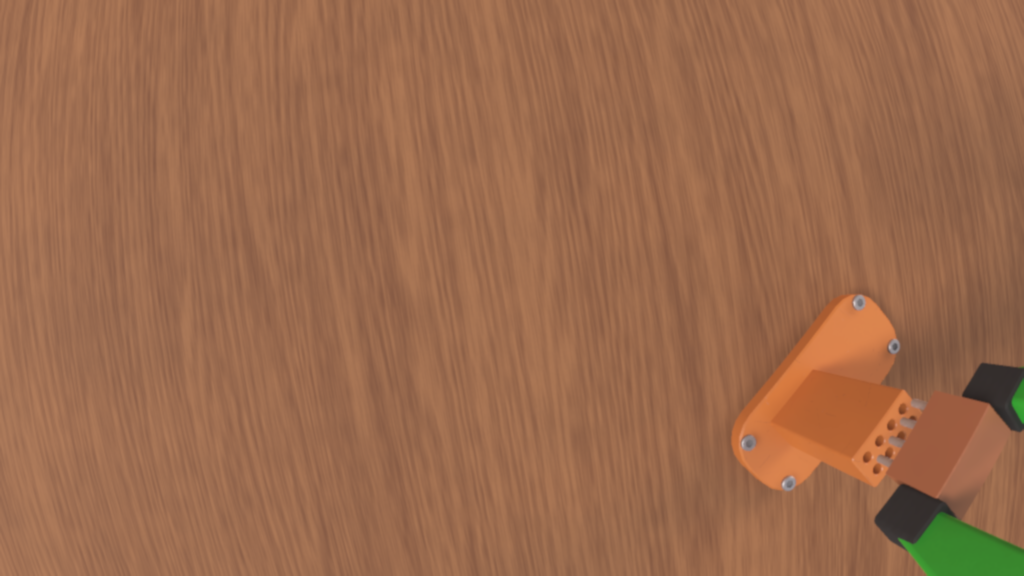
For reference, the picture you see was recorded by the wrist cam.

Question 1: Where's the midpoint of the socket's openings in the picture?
(891, 439)
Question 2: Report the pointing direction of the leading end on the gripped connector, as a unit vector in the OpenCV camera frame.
[-0.02, -0.01, 1.00]
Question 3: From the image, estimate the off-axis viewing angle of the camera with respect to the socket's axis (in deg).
42
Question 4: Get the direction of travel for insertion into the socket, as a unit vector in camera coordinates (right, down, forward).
[-0.04, 0.01, 1.00]
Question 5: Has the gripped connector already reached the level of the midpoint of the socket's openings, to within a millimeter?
no
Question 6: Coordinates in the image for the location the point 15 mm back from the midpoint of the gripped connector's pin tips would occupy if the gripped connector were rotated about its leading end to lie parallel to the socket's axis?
(944, 449)
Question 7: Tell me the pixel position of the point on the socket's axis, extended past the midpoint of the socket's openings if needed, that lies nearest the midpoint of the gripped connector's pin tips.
(911, 446)
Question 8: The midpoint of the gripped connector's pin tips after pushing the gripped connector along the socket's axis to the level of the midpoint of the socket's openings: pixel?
(882, 428)
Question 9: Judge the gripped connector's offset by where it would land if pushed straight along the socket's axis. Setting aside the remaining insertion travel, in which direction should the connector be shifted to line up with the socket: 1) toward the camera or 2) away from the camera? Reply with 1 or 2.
2
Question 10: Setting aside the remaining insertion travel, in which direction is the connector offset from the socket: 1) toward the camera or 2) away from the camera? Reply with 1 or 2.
1
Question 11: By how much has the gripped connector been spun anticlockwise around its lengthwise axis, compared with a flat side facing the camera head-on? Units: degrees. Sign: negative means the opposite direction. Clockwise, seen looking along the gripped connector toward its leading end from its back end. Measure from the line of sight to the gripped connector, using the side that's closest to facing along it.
-15
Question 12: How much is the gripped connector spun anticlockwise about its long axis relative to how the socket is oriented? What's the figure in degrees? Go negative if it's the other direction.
7
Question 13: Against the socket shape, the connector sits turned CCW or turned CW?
CCW
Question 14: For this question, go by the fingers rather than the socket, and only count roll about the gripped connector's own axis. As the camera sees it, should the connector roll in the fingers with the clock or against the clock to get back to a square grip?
with the clock
